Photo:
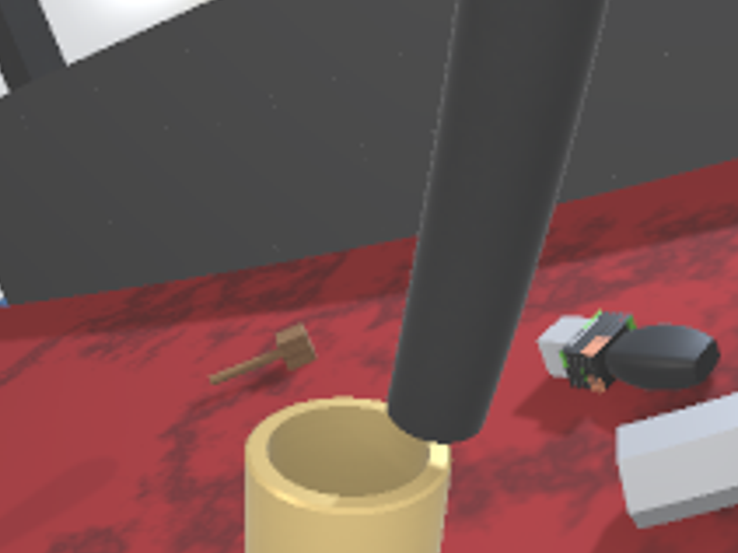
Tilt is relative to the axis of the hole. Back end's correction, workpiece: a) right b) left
b
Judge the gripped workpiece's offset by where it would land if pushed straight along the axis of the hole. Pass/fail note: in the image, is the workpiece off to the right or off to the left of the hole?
Off to the right
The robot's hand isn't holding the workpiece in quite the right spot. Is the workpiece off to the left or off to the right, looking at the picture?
It's off to the right.
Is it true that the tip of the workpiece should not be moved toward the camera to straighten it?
No
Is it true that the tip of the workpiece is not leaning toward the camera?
Yes
